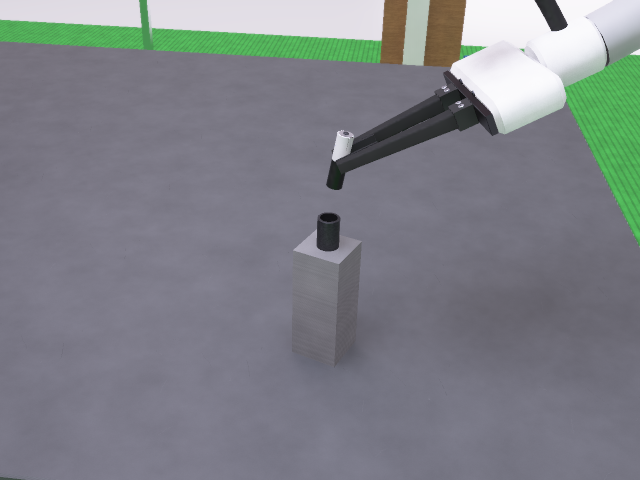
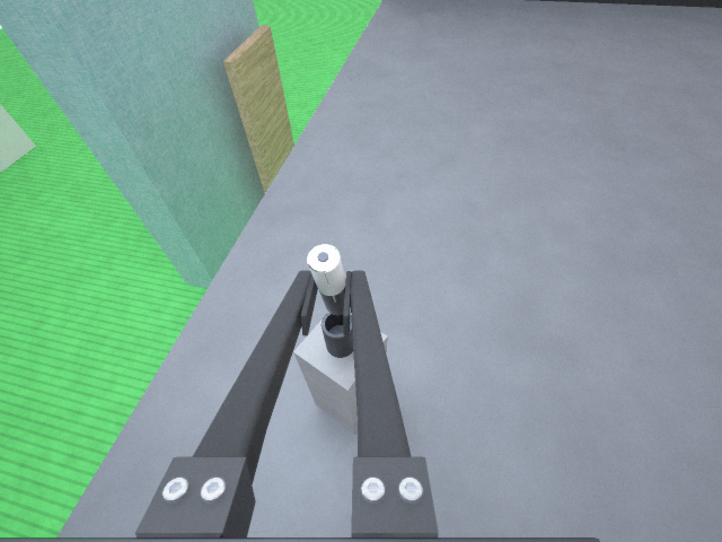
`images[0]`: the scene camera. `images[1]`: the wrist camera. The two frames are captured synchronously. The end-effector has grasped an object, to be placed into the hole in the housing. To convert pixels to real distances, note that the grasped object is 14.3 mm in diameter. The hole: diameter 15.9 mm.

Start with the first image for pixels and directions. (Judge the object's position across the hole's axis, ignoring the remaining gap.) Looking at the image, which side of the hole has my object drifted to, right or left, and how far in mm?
Right, 3.5 mm

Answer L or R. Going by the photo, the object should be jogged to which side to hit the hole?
L

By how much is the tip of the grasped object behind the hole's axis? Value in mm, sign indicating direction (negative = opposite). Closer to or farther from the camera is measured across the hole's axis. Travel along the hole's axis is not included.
3.8

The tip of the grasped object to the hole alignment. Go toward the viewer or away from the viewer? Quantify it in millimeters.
toward, 3.8 mm

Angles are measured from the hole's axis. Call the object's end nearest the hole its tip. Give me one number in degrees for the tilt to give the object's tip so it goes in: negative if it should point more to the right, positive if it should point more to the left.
-9°

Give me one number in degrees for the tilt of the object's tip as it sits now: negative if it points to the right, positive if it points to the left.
+9°
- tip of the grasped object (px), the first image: [334, 186]
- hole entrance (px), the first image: [328, 217]
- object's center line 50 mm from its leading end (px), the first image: [345, 134]
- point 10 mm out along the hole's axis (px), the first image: [329, 207]
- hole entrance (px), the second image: [337, 323]
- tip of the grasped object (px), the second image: [338, 303]
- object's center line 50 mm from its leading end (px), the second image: [323, 257]
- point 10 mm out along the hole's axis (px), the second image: [335, 315]
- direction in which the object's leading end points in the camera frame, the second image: [0.07, 0.47, 0.88]
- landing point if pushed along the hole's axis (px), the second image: [342, 328]
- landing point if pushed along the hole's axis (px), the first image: [332, 215]
